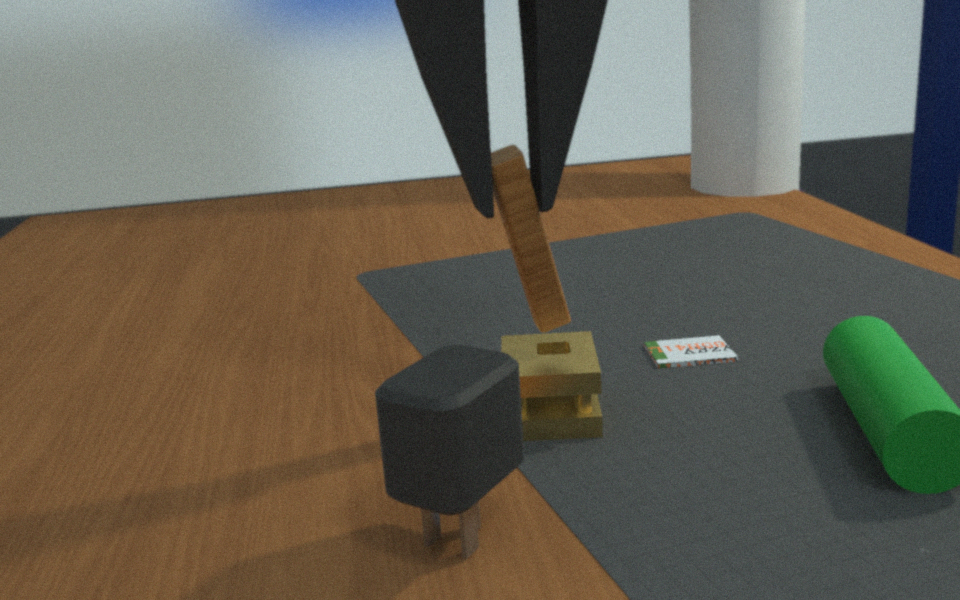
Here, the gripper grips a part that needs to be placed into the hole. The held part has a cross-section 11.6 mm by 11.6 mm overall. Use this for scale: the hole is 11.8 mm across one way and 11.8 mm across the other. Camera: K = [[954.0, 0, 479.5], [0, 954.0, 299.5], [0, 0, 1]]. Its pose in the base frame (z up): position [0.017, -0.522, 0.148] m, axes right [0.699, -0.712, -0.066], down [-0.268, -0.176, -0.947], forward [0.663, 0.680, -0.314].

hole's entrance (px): [553, 348]
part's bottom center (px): [552, 320]
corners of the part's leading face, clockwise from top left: [532, 318], [561, 306], [572, 321], [541, 333]
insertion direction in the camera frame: [0.07, 0.95, 0.31]
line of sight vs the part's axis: 58 degrees
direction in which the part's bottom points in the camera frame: [0.28, 0.82, 0.49]
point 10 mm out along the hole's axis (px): [552, 321]
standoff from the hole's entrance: 10.5 mm
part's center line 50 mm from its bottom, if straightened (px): [545, 179]
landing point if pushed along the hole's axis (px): [553, 348]

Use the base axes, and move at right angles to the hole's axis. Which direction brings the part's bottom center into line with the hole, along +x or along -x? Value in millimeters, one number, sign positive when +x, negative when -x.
0.0

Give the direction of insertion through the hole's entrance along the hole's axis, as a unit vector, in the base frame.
[0.00, 0.00, -1.00]

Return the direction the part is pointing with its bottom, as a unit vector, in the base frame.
[0.30, -0.01, -0.95]

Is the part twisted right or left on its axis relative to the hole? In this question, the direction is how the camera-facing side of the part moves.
right

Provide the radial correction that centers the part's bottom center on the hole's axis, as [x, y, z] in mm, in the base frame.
[0.0, -0.1, 0.0]

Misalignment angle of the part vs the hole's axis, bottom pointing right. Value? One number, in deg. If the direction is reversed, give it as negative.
+12

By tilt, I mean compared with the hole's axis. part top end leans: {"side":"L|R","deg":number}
{"side":"L","deg":12}

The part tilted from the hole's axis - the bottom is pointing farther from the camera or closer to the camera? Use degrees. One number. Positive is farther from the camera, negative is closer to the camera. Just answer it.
+13

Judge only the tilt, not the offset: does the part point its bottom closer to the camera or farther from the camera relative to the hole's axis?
farther
